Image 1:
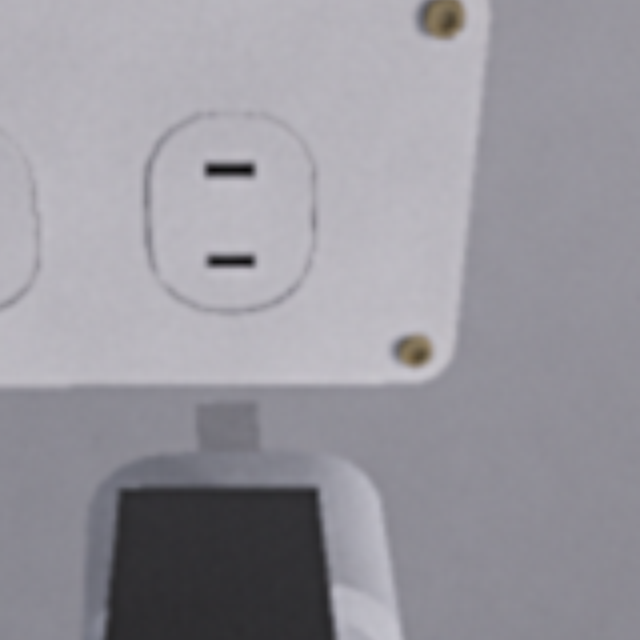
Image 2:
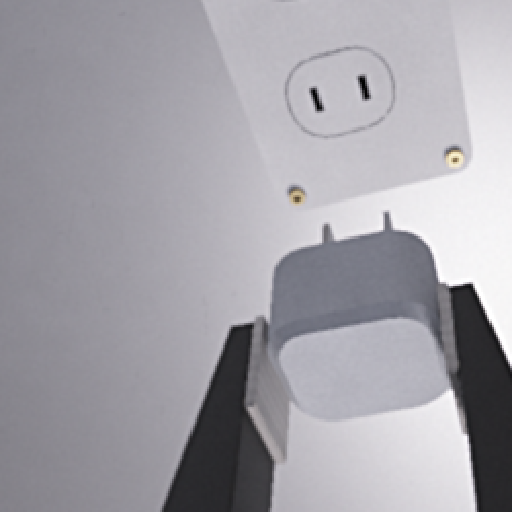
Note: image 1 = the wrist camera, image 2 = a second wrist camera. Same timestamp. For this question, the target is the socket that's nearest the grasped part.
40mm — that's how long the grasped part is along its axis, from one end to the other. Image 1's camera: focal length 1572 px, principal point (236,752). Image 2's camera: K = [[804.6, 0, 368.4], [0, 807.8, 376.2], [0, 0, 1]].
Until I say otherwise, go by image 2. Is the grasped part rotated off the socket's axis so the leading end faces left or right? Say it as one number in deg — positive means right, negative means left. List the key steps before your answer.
Leading end at (359,227)
30 mm back along its center line: (362,331)
If it were straight, that would be at (368,326)
The difference has a component of 6.3 px left
At about 5.49 px/mm, that's 6.3 / 5.49 = 1.1 mm
Its rear end leans asin(1.1 / 30) = 2° that way, so its leading end points right
Answer: 2
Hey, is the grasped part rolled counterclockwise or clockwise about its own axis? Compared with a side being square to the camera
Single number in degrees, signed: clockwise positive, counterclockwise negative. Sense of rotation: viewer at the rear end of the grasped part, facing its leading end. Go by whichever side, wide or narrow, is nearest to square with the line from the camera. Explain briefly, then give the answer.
Across its leading end, its midline runs from (326,234) to (392,220)
Square to the camera, that would run from (325,228) to (393,226)
So it's rolled about 13° counterclockwise
Answer: -13
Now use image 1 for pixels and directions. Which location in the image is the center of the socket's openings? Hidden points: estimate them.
(230,216)
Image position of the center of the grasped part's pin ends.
(226,457)
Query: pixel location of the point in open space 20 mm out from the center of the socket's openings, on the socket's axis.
(231,290)
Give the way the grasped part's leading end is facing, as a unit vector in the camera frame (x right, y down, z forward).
[-0.04, -0.73, 0.68]
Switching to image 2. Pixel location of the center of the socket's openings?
(340,93)
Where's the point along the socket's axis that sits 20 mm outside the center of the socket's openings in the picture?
(343,134)
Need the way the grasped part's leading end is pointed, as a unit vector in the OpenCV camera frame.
[-0.03, -0.75, 0.66]
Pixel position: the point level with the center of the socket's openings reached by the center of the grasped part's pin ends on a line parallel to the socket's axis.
(346,89)
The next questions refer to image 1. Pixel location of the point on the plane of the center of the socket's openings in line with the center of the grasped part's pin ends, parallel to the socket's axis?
(223,203)
